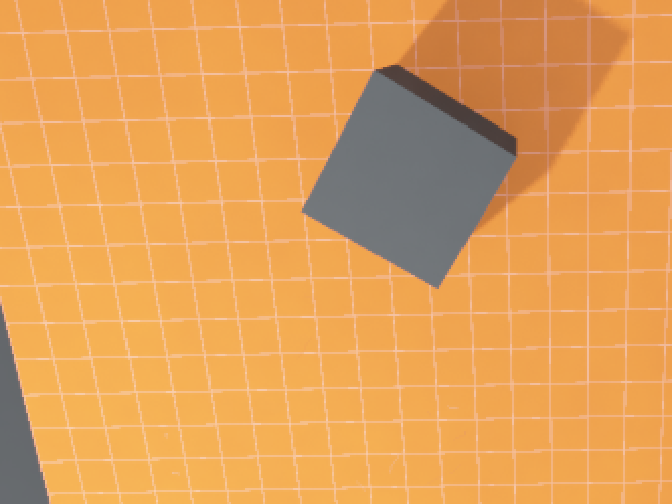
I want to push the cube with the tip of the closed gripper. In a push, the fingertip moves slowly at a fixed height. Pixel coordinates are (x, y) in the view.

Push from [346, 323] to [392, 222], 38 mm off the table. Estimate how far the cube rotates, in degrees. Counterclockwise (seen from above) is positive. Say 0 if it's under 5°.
0
